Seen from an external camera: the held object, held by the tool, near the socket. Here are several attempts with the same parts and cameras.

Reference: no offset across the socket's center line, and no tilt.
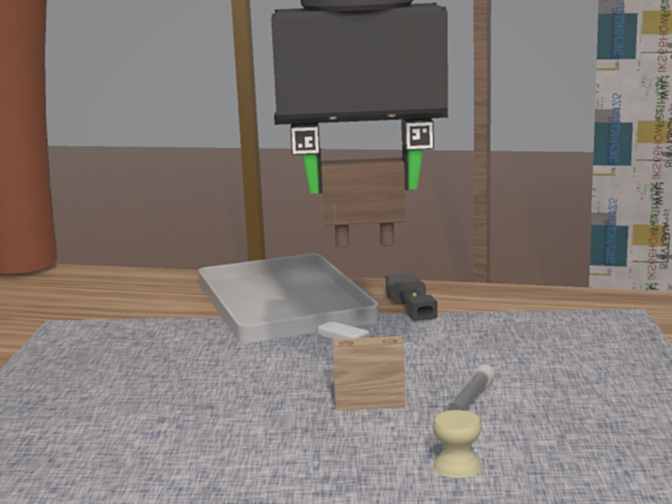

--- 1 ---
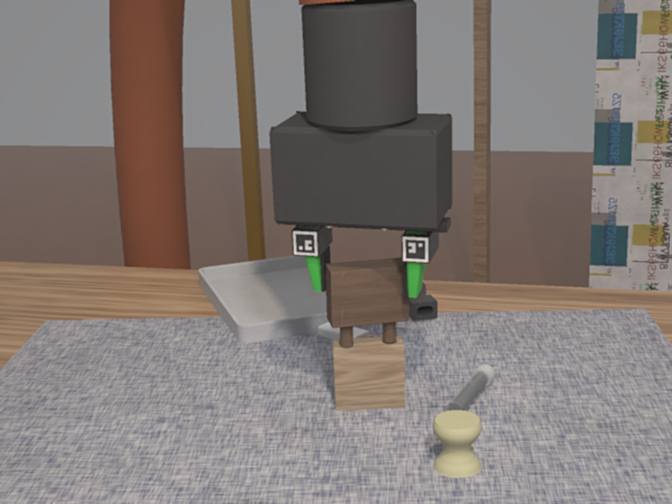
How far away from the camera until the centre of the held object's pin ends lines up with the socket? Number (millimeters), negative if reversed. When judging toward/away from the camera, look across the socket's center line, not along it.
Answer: +2.7
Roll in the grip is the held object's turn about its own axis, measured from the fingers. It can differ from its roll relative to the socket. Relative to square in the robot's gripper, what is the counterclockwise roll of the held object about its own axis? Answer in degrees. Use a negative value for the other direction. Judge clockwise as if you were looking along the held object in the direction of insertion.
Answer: +28
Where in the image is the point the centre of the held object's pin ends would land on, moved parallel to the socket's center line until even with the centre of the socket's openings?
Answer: (368, 343)
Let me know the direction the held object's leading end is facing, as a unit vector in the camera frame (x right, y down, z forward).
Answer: [0.02, 0.95, 0.31]

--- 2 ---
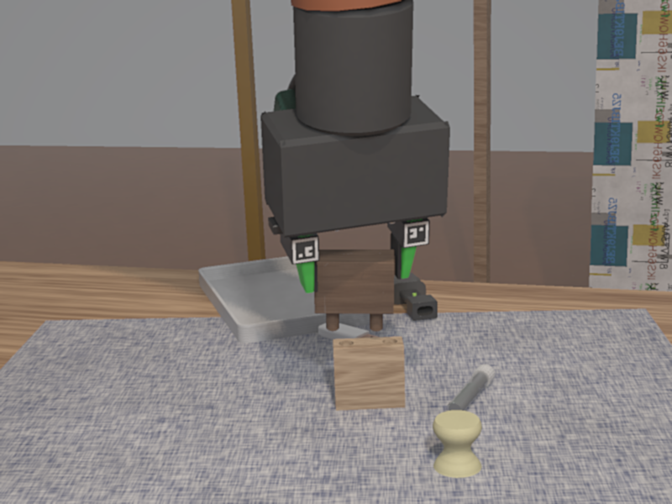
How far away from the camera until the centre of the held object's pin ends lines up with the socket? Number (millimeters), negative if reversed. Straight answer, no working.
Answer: -4.0
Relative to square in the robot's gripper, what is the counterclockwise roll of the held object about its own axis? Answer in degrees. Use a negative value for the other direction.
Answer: -18
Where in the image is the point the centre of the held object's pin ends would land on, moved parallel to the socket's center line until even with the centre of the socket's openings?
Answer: (354, 340)
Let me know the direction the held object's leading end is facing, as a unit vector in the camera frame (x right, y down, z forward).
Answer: [0.01, 0.88, 0.47]

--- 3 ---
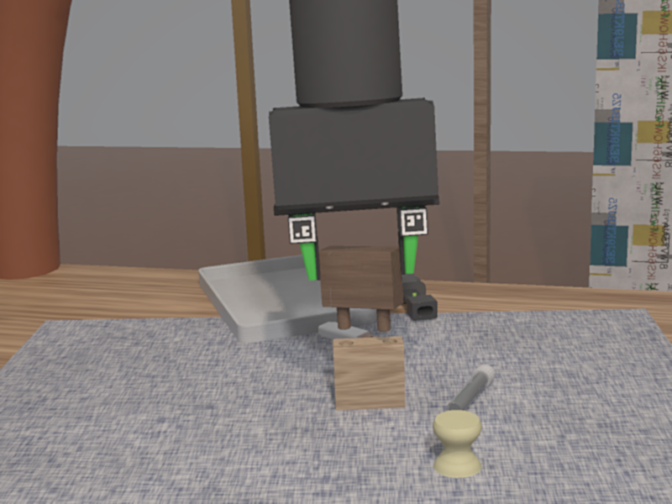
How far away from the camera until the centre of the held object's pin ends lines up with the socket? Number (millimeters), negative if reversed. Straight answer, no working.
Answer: -6.4
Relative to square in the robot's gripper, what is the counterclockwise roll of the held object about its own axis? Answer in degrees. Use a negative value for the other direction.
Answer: -25
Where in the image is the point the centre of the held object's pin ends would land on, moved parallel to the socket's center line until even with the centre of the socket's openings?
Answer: (364, 338)
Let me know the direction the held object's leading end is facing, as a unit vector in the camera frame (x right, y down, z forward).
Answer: [0.07, 0.98, 0.19]

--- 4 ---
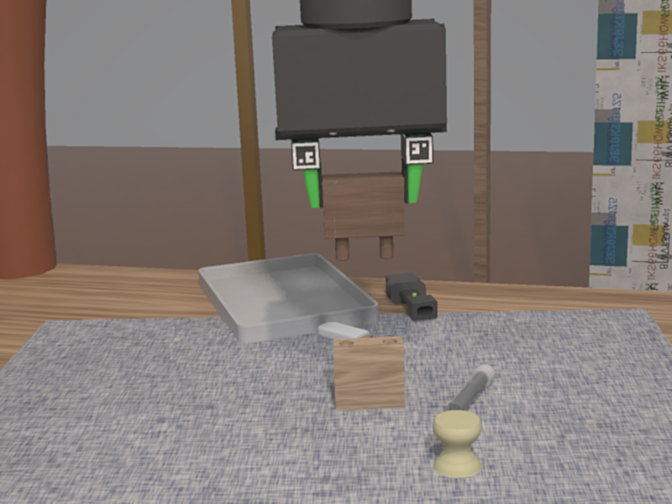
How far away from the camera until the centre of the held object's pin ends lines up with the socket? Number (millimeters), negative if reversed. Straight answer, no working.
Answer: -5.1
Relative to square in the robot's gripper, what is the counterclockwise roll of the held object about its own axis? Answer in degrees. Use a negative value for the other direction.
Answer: 0
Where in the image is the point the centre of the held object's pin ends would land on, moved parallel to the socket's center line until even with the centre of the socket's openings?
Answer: (367, 339)
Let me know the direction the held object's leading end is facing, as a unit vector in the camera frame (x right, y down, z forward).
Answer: [0.03, 0.96, 0.28]

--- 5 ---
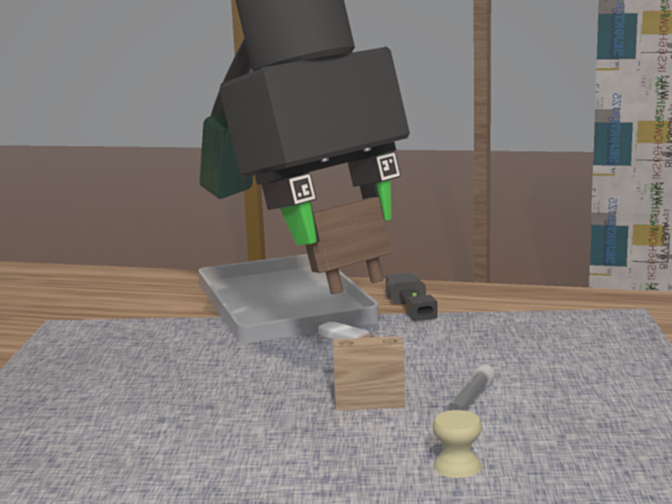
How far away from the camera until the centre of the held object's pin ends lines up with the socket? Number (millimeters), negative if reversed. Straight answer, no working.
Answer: -8.5
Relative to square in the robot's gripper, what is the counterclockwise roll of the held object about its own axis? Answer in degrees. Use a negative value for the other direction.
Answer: -20
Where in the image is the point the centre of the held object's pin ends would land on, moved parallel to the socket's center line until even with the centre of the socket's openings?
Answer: (359, 337)
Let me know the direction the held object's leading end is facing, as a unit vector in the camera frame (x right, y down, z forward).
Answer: [0.23, 0.97, 0.10]

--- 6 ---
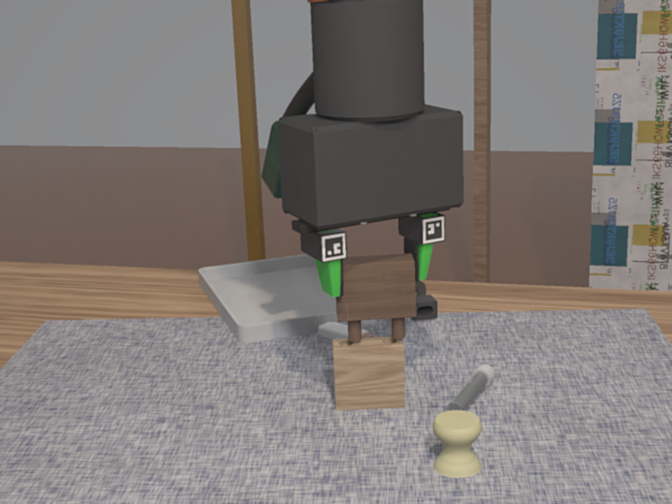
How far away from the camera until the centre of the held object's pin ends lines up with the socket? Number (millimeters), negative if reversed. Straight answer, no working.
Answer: +0.4
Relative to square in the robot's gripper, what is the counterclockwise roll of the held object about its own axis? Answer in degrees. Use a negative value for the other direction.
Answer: -24
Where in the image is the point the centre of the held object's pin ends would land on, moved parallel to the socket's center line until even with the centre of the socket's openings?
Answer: (377, 342)
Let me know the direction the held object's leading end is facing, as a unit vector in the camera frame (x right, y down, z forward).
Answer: [0.05, 0.96, 0.28]

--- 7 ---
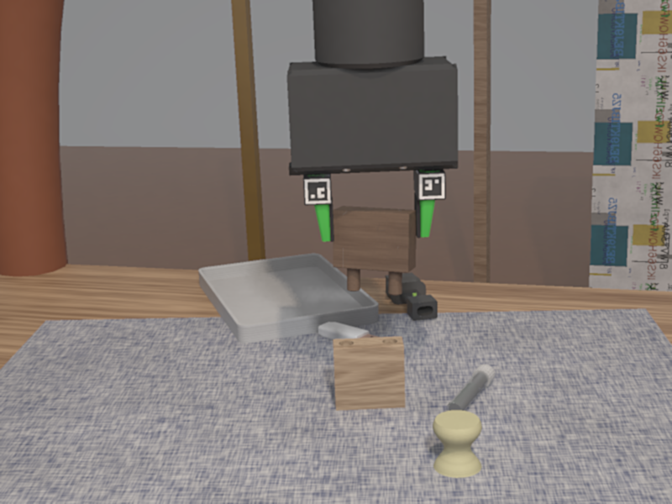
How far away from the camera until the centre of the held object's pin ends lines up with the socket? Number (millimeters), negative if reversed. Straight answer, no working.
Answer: -6.3
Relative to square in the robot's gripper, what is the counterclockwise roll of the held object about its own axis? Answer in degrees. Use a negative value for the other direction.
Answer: -21
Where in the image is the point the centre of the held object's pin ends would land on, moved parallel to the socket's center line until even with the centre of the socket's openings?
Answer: (375, 338)
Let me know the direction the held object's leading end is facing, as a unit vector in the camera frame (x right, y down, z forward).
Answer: [0.00, 0.98, 0.20]
